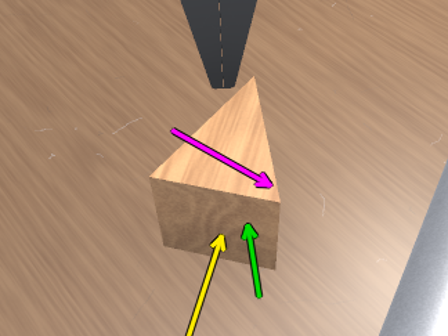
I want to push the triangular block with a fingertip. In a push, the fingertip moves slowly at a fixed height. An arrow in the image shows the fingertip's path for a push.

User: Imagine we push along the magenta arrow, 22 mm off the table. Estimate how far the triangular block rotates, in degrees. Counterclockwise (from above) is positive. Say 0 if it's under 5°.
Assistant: -55

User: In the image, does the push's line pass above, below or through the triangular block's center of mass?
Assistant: Above it

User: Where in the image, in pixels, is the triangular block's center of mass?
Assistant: [230, 186]

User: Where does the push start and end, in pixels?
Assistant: From [173, 131] to [269, 184]
